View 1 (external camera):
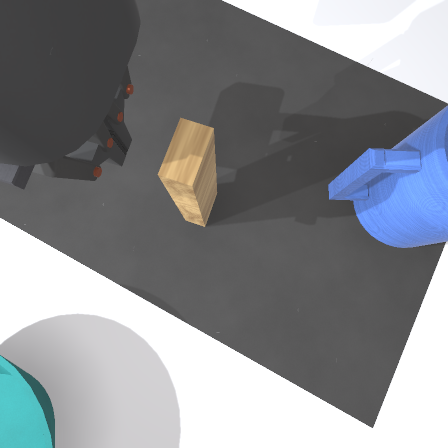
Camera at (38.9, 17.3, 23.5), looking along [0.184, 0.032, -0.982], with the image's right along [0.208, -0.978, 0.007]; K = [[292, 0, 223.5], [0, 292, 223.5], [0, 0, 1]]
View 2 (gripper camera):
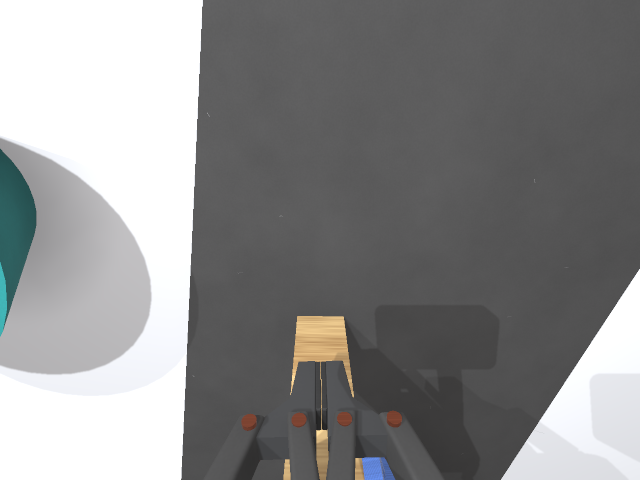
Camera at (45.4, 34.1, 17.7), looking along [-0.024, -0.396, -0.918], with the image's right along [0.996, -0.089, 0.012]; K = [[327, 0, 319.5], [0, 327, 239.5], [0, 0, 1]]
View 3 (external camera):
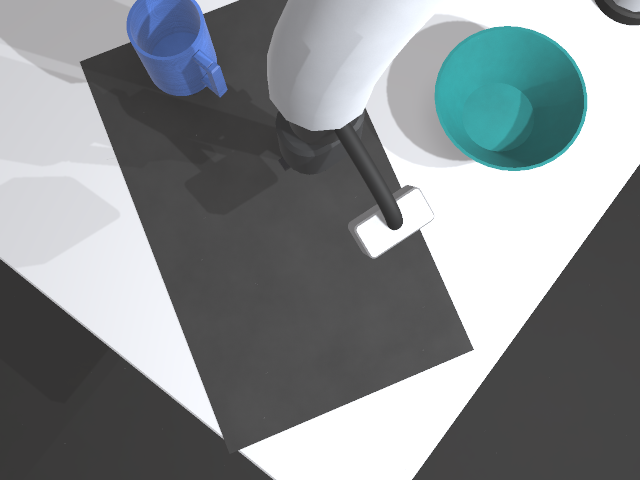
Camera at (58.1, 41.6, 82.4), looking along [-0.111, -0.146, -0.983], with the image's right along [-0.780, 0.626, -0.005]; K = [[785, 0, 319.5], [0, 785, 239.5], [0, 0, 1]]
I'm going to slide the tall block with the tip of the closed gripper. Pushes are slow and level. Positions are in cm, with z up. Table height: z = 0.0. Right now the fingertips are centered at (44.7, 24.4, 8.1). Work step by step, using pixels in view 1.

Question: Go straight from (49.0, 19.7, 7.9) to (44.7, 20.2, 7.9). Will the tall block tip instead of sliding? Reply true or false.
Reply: Center of mass: (196, 186)
Path: (218, 100) to (193, 167)
The push is 7.9 cm up, and the edge of the base is 1.5 cm past the center of mass.
Tipping takes table friction over about 0.2, and most tables have more.
Answer: true
